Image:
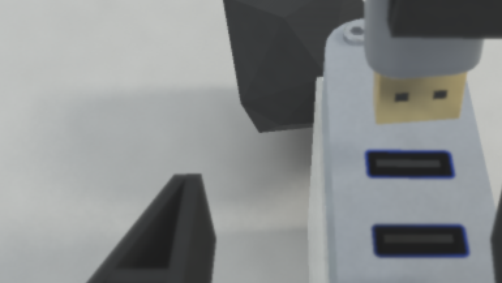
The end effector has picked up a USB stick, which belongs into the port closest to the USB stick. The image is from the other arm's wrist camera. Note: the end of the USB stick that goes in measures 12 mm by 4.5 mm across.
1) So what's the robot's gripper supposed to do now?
Swing the USB stick's rear end 3 deg right and 6 deg away from the camera, pivoting on its tip. Roll it 3 deg clockwise, as seen from its rear end. Move the USB stick 0.6 mm right and 2.2 mm toward the camera. Then slide it straight in.

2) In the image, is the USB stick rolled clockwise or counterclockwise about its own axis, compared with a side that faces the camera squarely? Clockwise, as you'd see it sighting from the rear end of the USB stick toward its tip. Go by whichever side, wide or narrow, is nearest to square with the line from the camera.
Counterclockwise

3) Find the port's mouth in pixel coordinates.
[409, 164]

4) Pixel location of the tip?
[415, 110]

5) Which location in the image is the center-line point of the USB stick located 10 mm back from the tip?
[420, 61]

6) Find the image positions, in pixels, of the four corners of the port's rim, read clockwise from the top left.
[366, 151], [448, 152], [453, 177], [369, 176]

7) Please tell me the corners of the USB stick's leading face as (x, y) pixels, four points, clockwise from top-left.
[372, 101], [454, 96], [460, 119], [375, 125]

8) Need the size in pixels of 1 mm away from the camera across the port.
4.9

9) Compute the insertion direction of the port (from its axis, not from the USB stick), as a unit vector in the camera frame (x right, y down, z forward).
[-0.08, 0.68, 0.73]

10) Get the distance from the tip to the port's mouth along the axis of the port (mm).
8.9

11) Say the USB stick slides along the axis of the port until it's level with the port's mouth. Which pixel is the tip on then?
[407, 152]
